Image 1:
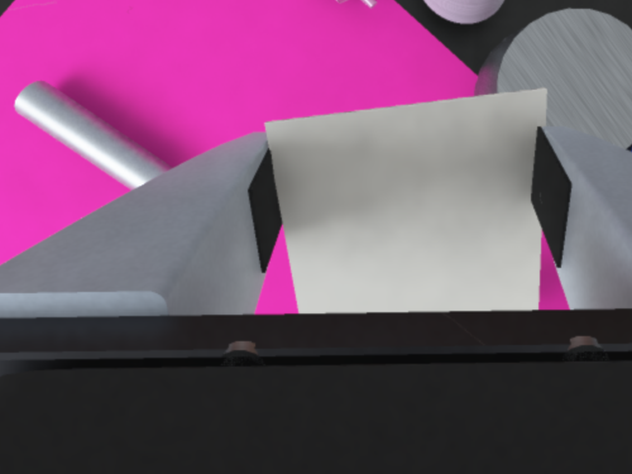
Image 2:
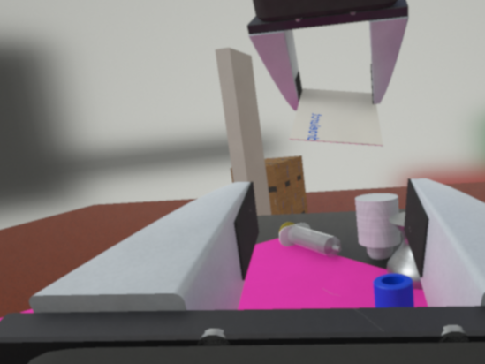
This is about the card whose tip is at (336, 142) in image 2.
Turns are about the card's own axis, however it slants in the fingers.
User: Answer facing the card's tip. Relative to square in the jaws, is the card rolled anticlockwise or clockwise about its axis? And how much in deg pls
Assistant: Clockwise, 10°
